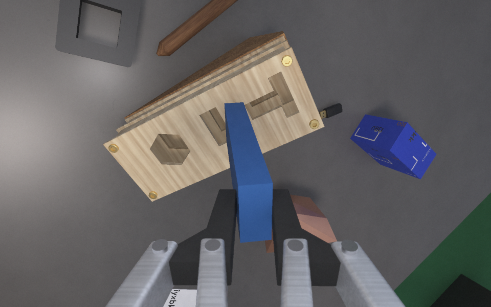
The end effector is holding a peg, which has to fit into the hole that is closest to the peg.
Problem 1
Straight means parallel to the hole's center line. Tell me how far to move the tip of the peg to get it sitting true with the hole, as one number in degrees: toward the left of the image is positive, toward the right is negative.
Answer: -6°
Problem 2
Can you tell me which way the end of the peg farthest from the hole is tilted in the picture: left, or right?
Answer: Right
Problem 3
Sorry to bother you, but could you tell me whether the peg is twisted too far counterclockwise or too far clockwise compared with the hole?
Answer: Clockwise
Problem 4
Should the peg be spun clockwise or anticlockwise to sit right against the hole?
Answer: anticlockwise
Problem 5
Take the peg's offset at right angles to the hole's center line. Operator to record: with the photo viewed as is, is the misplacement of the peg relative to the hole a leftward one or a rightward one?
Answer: Rightward
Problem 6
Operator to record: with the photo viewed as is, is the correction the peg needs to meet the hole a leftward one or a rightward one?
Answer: Leftward
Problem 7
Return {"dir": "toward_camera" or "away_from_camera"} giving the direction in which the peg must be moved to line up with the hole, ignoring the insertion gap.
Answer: {"dir": "away_from_camera"}
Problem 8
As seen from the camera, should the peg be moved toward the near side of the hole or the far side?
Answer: far
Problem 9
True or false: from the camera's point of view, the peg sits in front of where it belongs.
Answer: True
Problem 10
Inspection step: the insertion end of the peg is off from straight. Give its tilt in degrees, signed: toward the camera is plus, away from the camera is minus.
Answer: -4°
